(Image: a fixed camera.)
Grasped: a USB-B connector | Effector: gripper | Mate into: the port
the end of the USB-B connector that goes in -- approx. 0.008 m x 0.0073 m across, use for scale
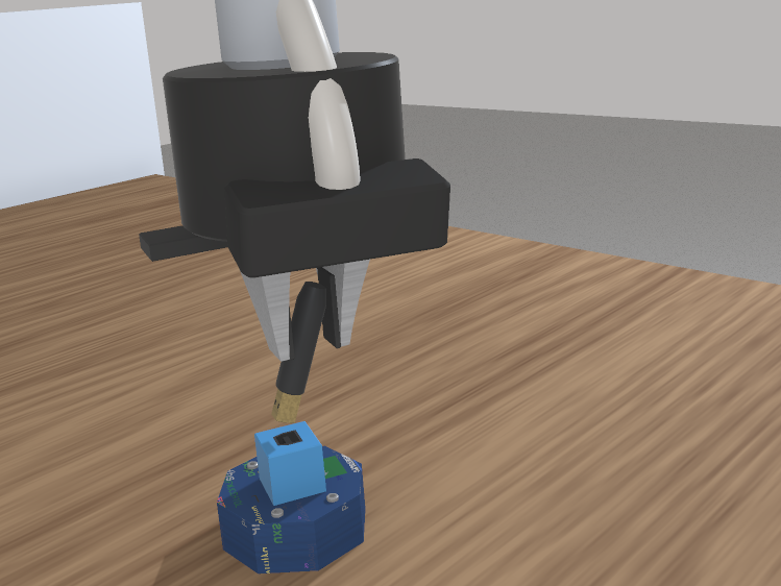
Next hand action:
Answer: Swing the USB-B connector's tail end 19° to the left and 4° nearer to the camera, pivoting on its tip. Roll it 3° clockwise, as seen from its tail end. Shift the USB-B connector 0.11 cm to the right and 0.20 cm nearer to the camera. Then guide it straight in.
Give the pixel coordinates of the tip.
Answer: [282, 418]
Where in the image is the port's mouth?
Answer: [287, 438]
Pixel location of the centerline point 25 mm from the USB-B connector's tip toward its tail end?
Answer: [297, 357]
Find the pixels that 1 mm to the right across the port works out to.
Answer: 2.6
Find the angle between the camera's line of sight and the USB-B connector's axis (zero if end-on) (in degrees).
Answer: 68
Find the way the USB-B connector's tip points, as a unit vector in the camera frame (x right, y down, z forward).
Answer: [-0.25, 0.96, 0.15]
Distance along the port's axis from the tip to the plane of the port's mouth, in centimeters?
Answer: 0.75 cm
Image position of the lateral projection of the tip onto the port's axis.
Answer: [285, 420]
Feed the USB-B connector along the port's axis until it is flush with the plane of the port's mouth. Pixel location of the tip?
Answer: [284, 436]
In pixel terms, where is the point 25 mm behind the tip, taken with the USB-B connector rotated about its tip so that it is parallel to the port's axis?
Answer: [275, 357]
